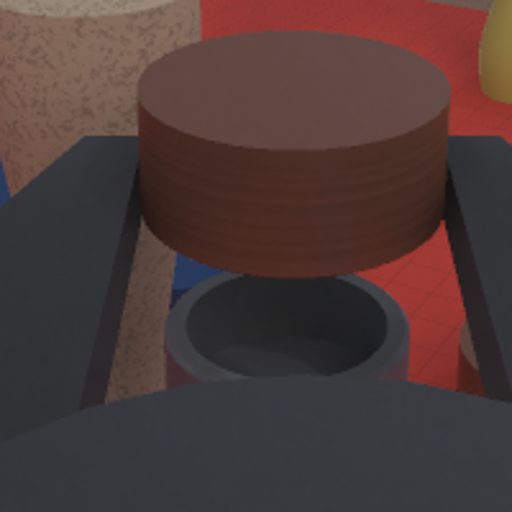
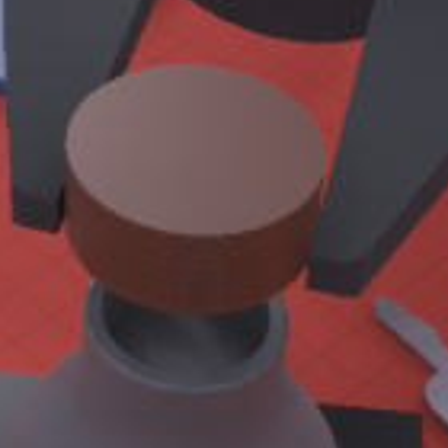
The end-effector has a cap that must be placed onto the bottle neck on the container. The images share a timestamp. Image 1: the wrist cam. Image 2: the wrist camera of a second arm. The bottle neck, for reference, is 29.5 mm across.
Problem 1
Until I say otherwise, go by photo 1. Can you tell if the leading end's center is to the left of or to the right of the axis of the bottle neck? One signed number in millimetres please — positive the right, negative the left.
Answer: 0.6

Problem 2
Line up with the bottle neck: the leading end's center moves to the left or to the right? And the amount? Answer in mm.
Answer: 0.6 mm left

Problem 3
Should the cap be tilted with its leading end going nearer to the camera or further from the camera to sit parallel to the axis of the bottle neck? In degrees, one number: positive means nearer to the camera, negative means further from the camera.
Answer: 0
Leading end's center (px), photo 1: (292, 202)
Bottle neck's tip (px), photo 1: (286, 321)
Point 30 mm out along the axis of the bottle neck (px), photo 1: (287, 90)
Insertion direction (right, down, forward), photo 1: [0.00, 0.93, 0.36]
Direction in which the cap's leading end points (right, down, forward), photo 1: [0.00, 0.93, 0.36]
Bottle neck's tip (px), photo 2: (185, 311)
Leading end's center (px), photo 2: (189, 224)
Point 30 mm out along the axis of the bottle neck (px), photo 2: (198, 155)
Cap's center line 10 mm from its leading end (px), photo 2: (193, 171)
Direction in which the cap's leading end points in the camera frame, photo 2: [0.03, 0.80, 0.60]
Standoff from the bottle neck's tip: 16.4 mm
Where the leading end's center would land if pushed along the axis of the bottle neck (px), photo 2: (182, 307)
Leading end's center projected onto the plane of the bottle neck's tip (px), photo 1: (292, 325)

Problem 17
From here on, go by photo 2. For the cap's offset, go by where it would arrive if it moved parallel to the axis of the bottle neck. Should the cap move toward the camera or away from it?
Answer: toward

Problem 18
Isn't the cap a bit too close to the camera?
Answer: No

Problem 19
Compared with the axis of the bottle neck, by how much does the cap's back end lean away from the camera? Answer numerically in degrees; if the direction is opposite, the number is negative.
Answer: 0
